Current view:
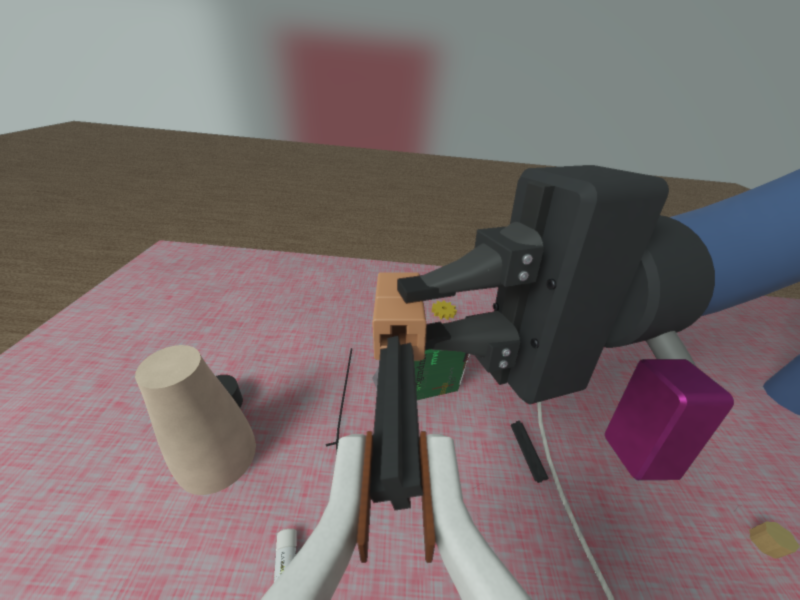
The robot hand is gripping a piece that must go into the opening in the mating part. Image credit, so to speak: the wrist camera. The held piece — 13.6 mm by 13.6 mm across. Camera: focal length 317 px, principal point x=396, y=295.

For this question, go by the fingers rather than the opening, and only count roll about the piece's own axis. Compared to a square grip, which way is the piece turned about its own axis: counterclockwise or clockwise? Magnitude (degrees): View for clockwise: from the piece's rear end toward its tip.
15° counterclockwise
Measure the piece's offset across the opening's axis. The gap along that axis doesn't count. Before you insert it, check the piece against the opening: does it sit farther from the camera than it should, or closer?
Farther
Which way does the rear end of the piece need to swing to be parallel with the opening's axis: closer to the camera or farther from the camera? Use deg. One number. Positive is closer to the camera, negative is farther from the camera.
-4
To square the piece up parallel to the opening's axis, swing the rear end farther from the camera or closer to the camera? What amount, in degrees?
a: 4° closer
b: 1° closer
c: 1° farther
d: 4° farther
d
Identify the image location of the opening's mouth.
x=399, y=341
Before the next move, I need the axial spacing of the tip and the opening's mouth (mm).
1.5
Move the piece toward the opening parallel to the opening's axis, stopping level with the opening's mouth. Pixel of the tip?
x=396, y=347
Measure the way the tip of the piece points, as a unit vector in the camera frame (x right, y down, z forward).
[0.00, -0.45, 0.89]
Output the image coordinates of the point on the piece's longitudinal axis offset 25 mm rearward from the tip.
x=396, y=391
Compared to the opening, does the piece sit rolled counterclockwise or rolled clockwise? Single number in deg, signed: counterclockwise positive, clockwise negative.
15
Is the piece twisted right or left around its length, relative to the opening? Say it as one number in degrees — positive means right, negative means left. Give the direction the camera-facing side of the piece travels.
-15
